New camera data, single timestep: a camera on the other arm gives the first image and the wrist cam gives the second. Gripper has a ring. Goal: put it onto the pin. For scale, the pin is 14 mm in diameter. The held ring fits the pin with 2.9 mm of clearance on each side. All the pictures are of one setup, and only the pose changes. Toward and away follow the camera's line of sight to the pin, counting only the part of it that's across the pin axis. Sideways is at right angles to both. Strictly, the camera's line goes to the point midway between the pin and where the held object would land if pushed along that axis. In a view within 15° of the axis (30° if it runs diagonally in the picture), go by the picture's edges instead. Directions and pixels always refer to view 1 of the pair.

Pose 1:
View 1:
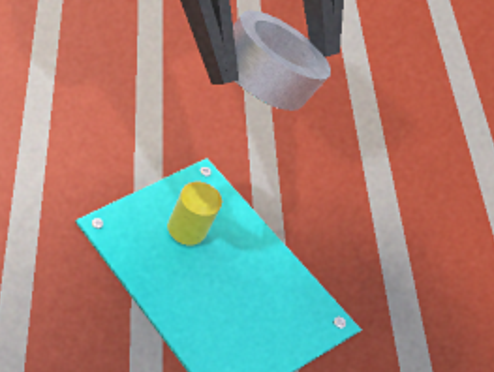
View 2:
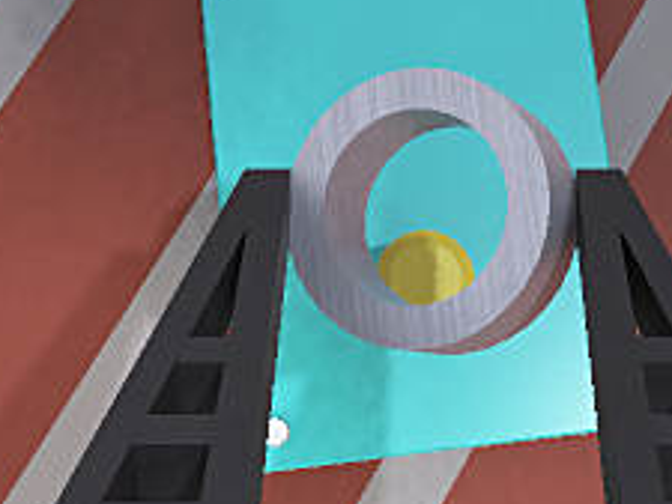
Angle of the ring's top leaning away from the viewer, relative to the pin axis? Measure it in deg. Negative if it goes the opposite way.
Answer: 20
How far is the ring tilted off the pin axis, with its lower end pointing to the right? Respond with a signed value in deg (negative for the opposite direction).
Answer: -13
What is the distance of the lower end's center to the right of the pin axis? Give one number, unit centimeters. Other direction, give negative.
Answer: -0.01
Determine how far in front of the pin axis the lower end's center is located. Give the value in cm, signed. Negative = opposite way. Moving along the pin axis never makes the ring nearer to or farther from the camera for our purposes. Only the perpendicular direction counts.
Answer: -0.01

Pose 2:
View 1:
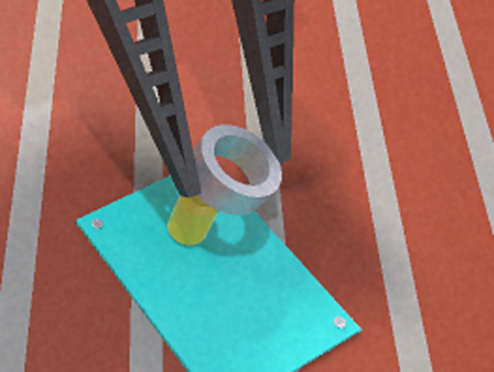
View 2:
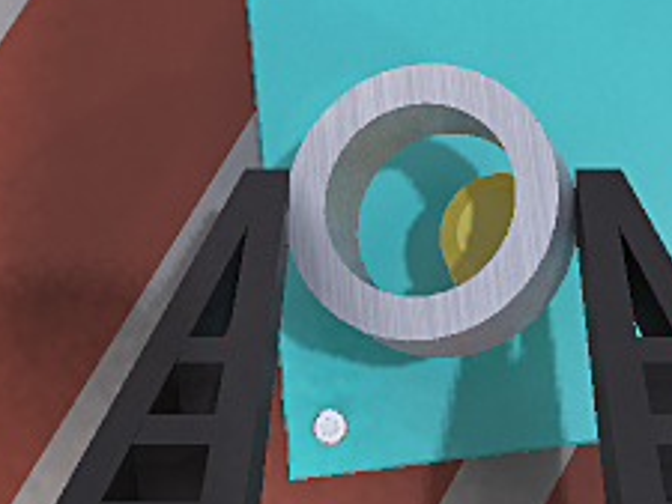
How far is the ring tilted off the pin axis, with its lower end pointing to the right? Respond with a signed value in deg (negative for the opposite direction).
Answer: -12
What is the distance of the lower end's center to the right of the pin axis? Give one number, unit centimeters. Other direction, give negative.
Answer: 0.38
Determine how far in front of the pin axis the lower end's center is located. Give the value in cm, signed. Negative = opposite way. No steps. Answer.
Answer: -0.45

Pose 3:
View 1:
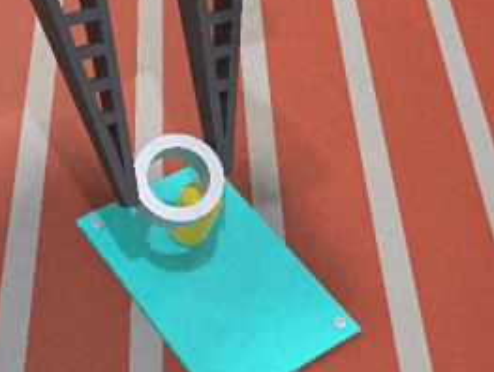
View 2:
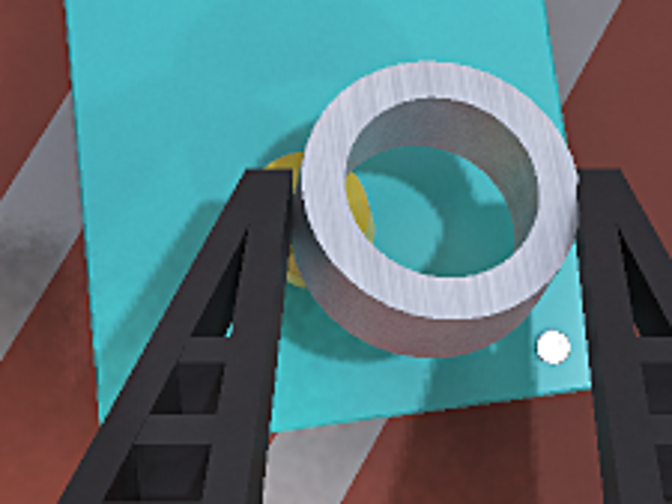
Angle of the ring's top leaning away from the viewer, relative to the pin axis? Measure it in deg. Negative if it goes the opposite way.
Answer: -20
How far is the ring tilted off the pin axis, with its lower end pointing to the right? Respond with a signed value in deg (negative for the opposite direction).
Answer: -6
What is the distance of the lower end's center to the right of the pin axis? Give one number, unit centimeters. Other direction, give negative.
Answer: -1.06
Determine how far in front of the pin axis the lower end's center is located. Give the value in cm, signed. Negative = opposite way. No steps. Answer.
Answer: 0.81

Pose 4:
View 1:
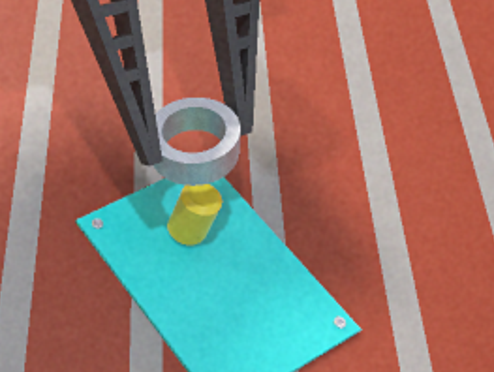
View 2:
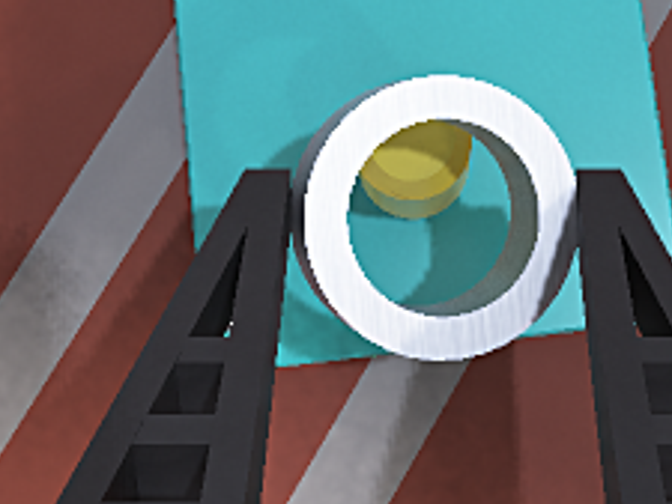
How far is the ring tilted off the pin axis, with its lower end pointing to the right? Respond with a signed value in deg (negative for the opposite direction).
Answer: 15
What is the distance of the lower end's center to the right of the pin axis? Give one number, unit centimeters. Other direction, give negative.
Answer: -0.84
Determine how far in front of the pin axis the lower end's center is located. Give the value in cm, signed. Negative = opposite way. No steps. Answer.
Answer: -0.54

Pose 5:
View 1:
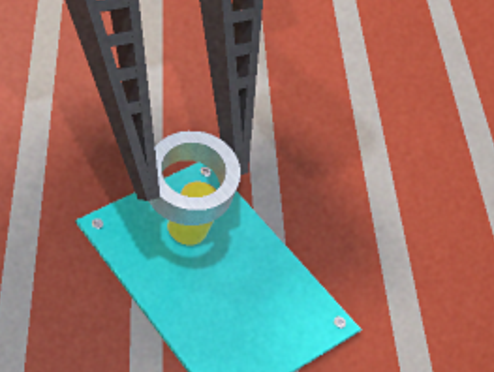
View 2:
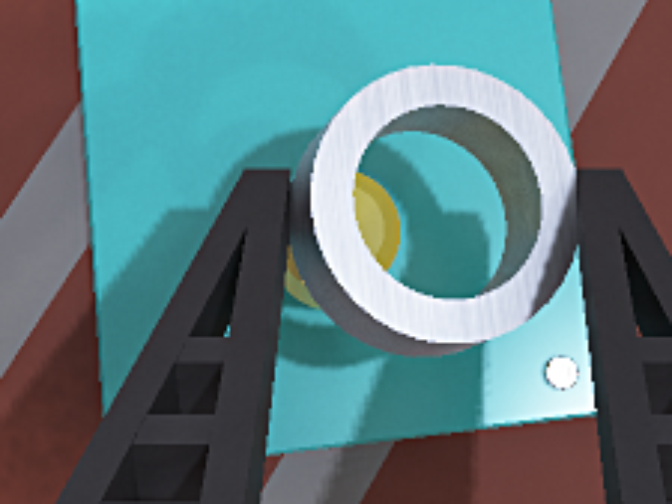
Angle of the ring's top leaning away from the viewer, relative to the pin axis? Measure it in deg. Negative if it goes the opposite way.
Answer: -11
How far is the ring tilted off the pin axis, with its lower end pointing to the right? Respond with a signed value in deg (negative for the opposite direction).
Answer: 4
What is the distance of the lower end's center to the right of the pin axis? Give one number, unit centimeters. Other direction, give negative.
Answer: -0.53
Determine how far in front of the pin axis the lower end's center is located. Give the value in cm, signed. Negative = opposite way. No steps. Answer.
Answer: 0.59
